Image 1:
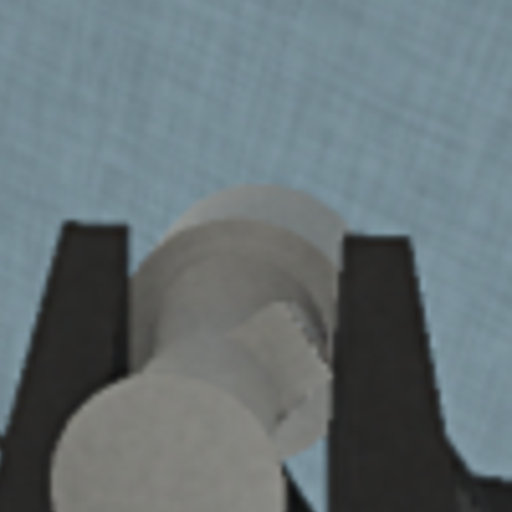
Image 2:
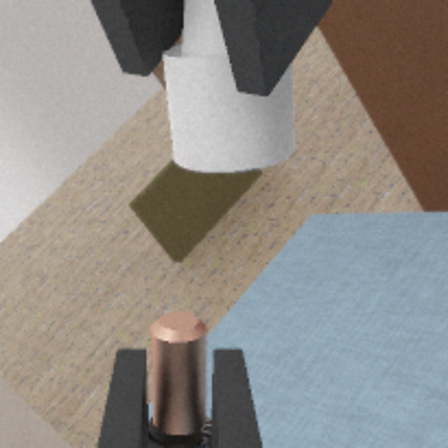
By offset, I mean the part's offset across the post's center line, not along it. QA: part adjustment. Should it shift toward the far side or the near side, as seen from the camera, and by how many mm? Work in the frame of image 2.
Near side, 4.0 mm
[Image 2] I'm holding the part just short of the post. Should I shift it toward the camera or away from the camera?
I should shift it toward the camera.
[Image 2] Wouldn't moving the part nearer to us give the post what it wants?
Yes
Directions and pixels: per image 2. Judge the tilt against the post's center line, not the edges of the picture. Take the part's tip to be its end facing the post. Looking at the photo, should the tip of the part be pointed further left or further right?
It should be pointed further left.
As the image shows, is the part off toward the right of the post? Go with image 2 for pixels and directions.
Yes
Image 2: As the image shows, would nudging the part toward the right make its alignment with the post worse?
Yes
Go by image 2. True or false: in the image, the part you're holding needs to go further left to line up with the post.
True
